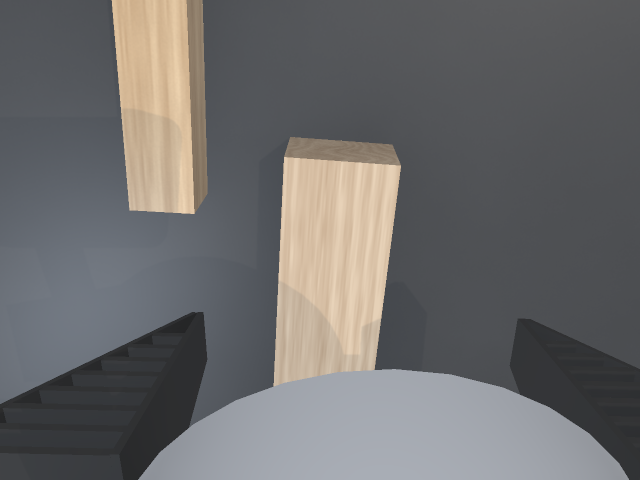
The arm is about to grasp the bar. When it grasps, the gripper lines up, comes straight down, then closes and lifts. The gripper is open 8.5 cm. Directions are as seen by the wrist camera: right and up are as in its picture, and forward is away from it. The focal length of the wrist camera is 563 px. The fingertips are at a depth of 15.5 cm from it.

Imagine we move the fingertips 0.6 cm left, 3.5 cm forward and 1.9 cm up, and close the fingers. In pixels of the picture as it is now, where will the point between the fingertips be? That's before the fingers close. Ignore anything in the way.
(334, 264)

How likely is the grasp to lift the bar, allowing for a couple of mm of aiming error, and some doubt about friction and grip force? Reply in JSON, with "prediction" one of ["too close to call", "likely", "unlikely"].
{"prediction": "too close to call"}

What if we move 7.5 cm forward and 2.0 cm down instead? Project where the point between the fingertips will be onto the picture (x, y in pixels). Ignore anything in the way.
(346, 356)

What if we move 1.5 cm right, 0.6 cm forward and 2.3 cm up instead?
(409, 254)

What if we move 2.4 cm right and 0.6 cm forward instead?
(440, 335)

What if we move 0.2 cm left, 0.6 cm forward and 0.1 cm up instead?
(350, 330)

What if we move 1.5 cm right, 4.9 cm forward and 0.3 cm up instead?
(389, 307)

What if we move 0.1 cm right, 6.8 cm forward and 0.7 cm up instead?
(350, 291)

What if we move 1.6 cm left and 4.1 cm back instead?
(296, 375)
